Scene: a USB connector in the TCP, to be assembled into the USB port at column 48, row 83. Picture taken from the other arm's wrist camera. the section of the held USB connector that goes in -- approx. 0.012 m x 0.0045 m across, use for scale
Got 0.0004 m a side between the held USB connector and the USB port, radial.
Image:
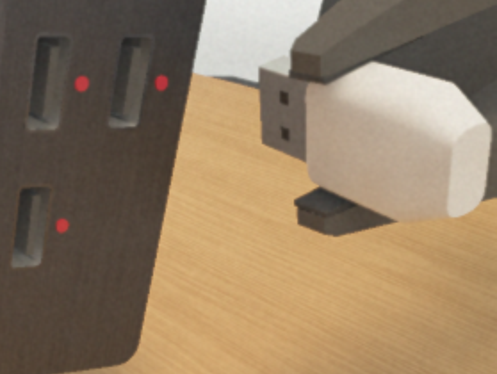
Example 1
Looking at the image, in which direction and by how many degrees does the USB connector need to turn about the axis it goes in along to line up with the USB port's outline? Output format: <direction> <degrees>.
clockwise 21
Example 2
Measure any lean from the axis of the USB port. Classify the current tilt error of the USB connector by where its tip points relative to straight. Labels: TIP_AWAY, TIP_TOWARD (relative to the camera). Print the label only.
TIP_AWAY
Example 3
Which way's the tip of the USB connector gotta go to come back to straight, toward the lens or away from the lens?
Toward
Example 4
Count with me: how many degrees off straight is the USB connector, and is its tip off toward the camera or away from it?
2 degrees, away from the camera.
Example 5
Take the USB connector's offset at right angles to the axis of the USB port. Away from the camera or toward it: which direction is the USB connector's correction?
Toward the camera.
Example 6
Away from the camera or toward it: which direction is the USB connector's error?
Away from the camera.
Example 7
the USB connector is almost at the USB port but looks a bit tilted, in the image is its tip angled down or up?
its tip is angled up.
